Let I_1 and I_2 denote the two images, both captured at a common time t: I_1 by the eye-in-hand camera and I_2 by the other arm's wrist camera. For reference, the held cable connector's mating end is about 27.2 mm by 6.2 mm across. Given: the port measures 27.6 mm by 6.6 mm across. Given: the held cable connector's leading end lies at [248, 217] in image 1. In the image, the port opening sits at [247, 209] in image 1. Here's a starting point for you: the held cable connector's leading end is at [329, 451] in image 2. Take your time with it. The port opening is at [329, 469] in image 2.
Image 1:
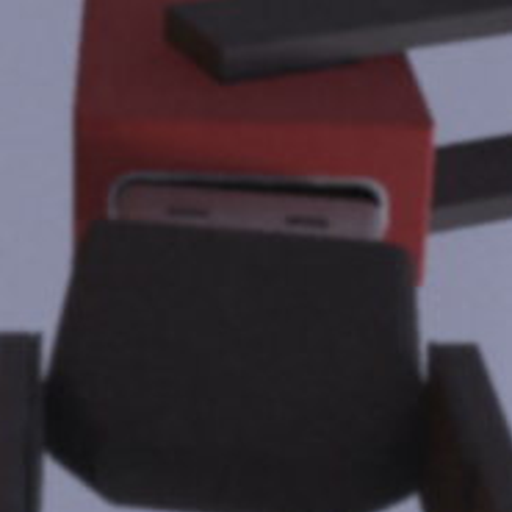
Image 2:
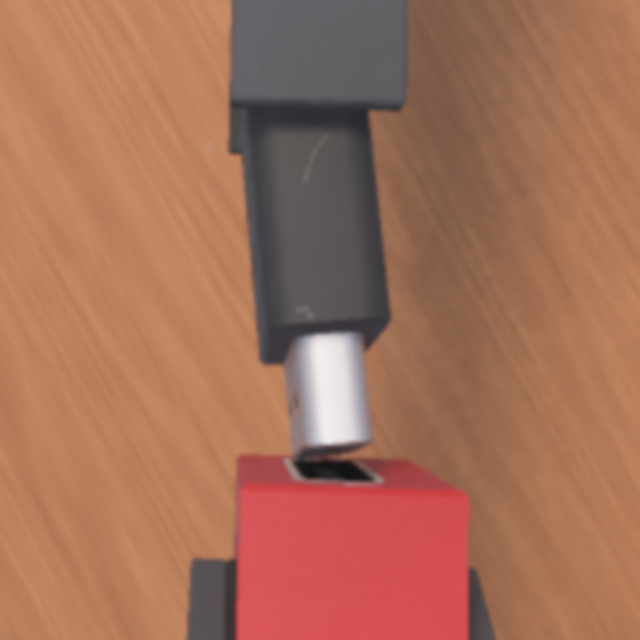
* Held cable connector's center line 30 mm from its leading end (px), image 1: [231, 406]
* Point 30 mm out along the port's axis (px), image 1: [267, 367]
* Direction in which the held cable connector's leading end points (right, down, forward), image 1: [0.19, -0.41, 0.89]
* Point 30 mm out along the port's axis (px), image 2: [334, 157]
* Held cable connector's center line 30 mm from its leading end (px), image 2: [300, 147]
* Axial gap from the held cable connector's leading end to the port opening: 0.0017 m
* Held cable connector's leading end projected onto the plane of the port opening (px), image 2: [329, 469]
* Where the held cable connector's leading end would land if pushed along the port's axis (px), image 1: [247, 209]

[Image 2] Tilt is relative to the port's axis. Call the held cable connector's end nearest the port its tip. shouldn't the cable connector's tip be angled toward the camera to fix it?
no

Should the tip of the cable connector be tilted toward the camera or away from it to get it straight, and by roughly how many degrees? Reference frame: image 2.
Away from the camera, 6°

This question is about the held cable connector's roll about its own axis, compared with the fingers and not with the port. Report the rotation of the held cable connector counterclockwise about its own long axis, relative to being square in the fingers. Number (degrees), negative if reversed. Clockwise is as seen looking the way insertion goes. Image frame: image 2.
0

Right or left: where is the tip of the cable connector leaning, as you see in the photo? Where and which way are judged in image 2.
right

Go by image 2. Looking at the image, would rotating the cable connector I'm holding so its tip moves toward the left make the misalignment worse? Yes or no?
No

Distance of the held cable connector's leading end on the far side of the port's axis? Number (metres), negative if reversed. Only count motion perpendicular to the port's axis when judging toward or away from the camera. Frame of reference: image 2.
0.0000
